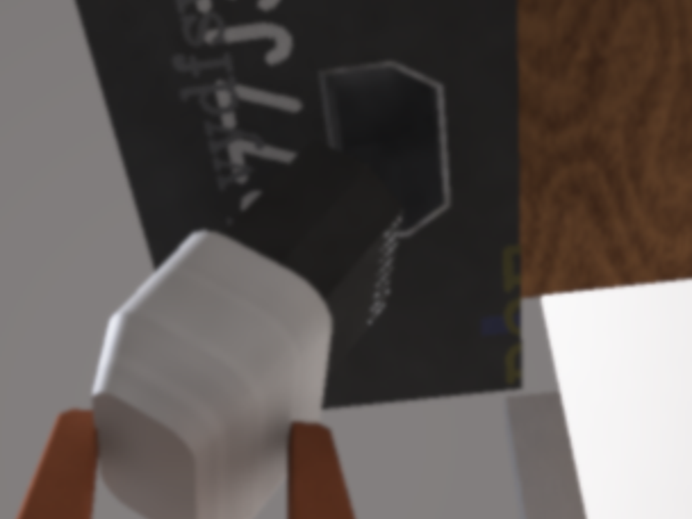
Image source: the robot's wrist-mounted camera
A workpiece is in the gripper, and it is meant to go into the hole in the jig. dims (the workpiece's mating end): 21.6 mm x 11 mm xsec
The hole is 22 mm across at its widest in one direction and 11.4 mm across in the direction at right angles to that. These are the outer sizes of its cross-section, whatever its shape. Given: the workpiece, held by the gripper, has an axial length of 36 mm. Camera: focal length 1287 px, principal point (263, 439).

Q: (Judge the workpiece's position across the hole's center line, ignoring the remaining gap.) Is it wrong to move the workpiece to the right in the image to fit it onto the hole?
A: No

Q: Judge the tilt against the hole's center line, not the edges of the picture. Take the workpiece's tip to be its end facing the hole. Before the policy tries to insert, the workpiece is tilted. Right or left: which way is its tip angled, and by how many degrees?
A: Right, 34 degrees

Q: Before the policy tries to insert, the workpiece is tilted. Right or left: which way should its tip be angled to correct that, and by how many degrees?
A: Left, 34 degrees

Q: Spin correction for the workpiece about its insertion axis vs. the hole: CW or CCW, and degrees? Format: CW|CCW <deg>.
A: CCW 13

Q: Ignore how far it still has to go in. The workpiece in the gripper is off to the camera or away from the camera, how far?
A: Away from the camera, 2.3 mm.

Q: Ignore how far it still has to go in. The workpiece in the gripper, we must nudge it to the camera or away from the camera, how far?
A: To the camera, 2.3 mm.

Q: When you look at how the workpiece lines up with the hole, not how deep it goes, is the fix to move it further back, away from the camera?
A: No
